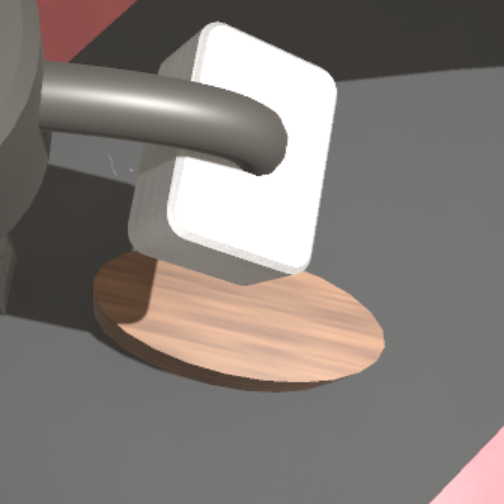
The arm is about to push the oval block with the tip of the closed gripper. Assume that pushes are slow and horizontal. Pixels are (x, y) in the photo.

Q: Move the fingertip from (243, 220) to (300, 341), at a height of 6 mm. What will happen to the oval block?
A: It slides, and turns clockwise by about 35° (seen from above).
